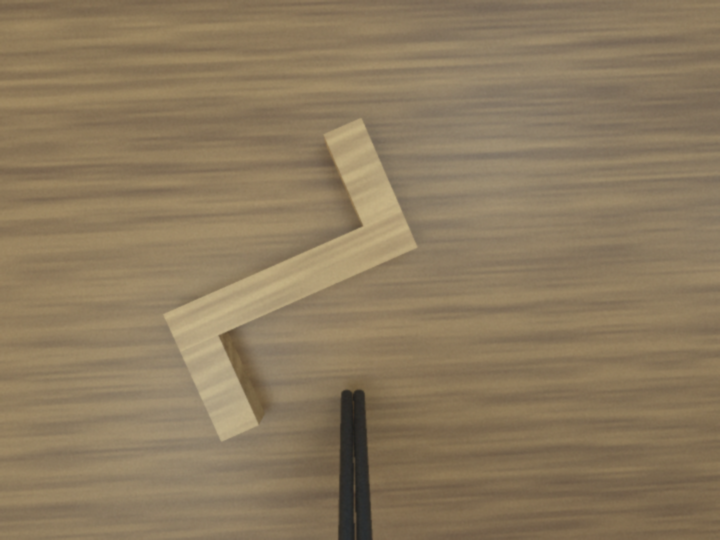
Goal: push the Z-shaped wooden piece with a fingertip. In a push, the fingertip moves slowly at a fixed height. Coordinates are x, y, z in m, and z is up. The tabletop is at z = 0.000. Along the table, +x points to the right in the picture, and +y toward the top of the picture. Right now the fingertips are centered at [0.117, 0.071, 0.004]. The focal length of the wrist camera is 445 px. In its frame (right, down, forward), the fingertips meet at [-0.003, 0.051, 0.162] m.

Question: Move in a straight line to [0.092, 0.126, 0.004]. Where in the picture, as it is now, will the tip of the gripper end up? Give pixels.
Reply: [283, 257]

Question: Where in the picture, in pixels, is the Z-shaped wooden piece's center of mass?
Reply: [292, 279]

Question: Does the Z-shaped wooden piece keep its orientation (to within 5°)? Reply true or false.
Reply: true

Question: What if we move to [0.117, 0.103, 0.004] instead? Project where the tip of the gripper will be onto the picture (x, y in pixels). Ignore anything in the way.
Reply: [353, 323]
